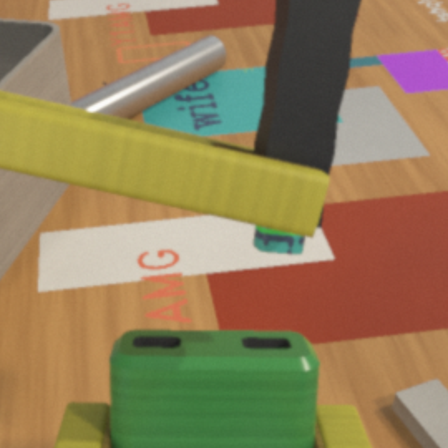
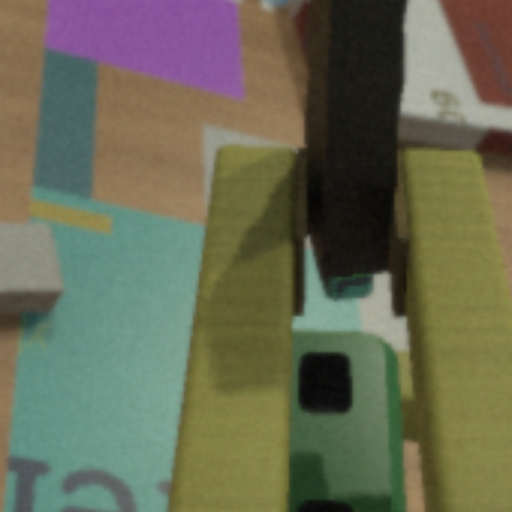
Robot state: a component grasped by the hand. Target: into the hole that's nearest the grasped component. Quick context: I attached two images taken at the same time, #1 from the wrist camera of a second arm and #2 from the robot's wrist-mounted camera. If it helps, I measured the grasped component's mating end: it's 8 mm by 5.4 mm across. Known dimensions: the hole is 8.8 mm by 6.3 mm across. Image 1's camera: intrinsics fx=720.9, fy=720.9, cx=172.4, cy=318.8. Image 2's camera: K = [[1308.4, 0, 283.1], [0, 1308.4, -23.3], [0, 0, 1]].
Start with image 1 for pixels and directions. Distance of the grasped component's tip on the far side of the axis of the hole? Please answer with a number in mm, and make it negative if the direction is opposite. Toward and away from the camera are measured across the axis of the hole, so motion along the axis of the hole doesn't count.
-1.4
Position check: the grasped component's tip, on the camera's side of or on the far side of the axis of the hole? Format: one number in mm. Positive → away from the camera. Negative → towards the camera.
-1.4
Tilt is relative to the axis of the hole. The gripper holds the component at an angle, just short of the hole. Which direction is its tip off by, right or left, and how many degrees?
Left, 6.1 degrees
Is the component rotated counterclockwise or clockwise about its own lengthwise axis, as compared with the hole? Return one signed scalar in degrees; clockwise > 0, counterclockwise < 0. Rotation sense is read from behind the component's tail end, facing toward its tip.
-10.3
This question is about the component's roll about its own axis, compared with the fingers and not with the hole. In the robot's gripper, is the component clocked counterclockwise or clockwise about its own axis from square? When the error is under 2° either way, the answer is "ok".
counterclockwise
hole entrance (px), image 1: (266, 343)
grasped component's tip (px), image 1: (277, 250)
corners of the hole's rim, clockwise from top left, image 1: (240, 337), (288, 337), (293, 349), (243, 348)
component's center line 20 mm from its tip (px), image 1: (296, 130)
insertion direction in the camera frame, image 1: [0.00, 0.95, 0.31]
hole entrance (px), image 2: (325, 382)
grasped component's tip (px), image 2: (343, 275)
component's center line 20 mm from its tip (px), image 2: (350, 127)
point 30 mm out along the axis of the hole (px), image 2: (332, 200)
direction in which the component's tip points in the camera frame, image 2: [-0.01, 0.87, 0.49]
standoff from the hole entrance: 17.5 mm
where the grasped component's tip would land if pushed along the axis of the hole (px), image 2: (338, 375)
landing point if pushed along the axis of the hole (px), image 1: (272, 346)
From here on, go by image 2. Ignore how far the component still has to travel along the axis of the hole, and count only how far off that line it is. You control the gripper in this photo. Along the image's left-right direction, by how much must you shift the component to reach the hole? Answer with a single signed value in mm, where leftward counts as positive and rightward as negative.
+1.5 mm
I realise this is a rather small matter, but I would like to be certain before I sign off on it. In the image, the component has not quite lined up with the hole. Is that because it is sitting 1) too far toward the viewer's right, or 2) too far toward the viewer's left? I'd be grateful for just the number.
1
